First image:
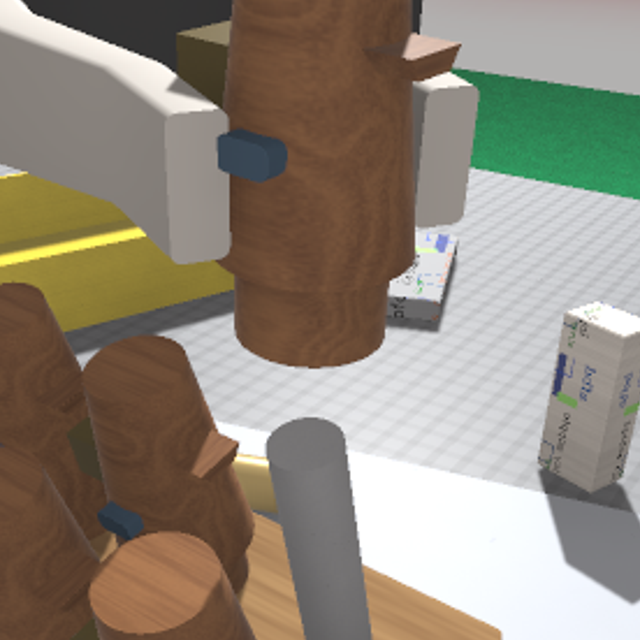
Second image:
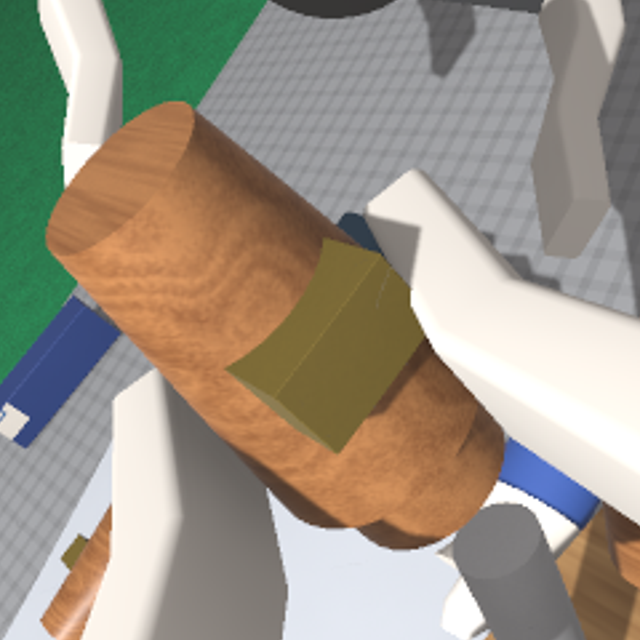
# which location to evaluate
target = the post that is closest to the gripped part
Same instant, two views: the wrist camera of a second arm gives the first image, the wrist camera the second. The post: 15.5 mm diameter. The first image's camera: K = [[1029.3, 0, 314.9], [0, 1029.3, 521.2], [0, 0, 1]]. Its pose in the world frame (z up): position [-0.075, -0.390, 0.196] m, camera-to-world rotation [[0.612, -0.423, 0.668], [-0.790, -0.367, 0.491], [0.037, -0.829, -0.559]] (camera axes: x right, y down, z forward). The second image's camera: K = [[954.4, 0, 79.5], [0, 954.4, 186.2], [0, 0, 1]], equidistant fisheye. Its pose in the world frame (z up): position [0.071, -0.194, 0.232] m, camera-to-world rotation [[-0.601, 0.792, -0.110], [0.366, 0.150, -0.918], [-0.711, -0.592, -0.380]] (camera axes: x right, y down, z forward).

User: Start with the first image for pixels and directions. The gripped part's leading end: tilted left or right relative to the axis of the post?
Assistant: Left

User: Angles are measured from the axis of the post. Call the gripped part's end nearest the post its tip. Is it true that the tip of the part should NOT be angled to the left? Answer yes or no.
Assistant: yes

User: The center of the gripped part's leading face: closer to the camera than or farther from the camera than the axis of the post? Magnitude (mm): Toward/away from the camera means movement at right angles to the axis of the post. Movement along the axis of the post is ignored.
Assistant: Farther, 2 mm

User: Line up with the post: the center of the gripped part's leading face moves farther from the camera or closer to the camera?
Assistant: Closer

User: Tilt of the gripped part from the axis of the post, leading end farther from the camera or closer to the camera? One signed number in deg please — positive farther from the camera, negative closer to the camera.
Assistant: -7

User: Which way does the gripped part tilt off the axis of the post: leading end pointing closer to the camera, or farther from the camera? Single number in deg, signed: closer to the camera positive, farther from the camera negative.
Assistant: 7

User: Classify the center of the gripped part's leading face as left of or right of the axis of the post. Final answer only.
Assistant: Right
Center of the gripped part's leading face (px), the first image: (309,332)
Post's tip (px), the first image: (304,443)
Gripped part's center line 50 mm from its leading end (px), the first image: (321,24)
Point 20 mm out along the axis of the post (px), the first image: (290,359)
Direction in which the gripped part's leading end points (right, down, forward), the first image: [-0.04, 0.79, 0.61]
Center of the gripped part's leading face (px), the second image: (426,470)
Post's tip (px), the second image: (496,539)
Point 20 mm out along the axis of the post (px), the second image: (460,465)
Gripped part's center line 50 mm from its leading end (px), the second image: (215,268)
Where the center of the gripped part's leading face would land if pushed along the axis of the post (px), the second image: (471,556)
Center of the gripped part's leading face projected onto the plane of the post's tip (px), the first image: (325,431)

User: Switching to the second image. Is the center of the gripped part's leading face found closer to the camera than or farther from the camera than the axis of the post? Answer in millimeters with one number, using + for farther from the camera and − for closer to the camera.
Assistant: -1
